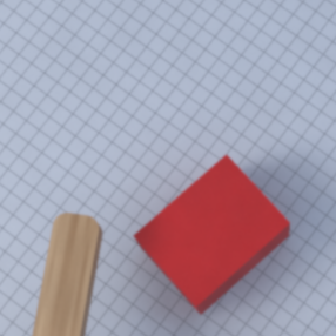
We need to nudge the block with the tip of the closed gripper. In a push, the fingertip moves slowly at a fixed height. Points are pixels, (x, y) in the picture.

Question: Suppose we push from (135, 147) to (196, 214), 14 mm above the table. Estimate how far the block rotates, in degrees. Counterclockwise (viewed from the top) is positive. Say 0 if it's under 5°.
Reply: 0
